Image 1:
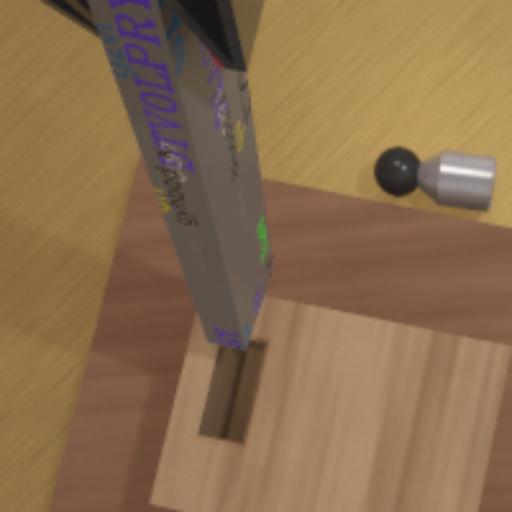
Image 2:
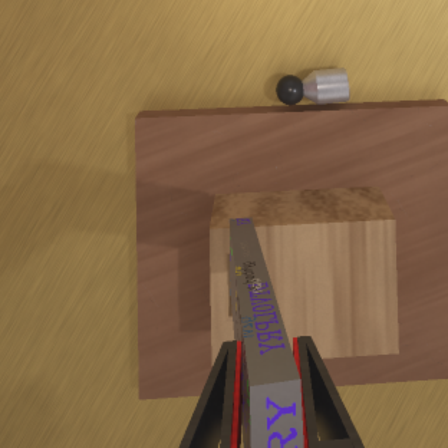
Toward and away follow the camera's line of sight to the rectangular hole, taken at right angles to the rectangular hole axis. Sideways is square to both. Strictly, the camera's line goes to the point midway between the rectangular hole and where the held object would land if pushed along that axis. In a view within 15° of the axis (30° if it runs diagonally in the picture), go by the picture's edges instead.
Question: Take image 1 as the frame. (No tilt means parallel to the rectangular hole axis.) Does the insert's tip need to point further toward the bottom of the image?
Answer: No
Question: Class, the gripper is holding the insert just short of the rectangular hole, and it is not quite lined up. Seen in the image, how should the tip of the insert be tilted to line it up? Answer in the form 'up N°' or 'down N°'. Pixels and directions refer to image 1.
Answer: up 18°
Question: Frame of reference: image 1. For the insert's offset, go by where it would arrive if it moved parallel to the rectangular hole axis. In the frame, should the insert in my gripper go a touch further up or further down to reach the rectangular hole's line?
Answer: down
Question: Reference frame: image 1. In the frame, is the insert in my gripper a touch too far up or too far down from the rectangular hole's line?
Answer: up
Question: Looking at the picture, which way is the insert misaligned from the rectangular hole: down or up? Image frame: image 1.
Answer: Up
